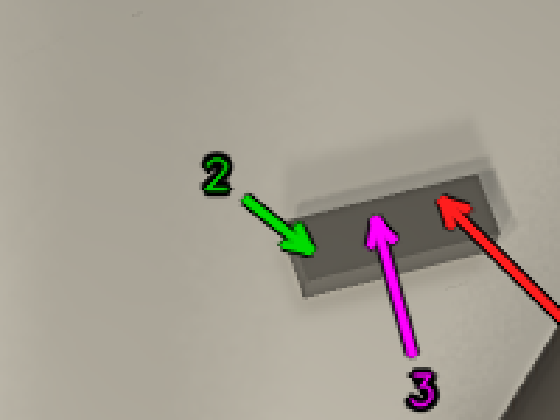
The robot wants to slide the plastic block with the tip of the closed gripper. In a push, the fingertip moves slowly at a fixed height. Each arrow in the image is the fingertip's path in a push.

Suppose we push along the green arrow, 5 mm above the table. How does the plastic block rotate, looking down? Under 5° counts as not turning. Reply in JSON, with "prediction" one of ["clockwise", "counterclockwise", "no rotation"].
{"prediction": "counterclockwise"}
